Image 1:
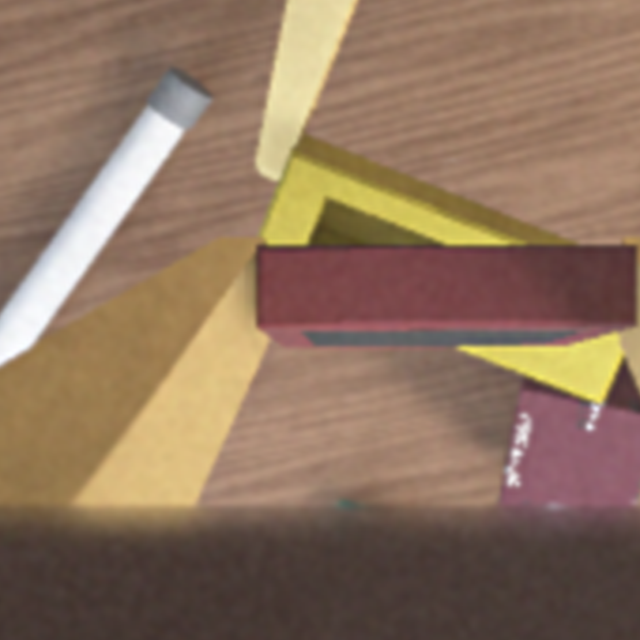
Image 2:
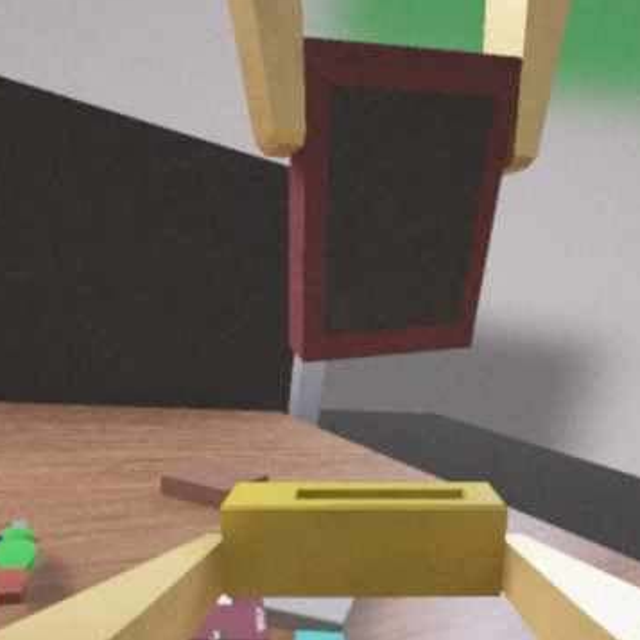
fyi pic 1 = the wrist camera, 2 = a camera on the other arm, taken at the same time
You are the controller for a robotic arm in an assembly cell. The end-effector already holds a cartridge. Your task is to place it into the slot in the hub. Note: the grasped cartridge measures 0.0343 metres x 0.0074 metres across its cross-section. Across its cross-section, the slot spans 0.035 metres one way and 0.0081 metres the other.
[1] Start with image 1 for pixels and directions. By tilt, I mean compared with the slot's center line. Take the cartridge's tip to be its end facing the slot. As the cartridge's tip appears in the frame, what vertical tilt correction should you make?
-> Tip tilted up
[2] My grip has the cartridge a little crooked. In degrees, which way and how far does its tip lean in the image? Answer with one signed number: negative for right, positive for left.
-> 3°
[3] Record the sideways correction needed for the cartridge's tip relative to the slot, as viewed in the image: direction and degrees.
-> Right, 3°
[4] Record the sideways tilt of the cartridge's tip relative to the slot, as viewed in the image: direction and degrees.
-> Left, 3°
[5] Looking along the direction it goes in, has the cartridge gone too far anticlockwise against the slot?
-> Yes
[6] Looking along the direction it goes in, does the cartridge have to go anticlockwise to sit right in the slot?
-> No
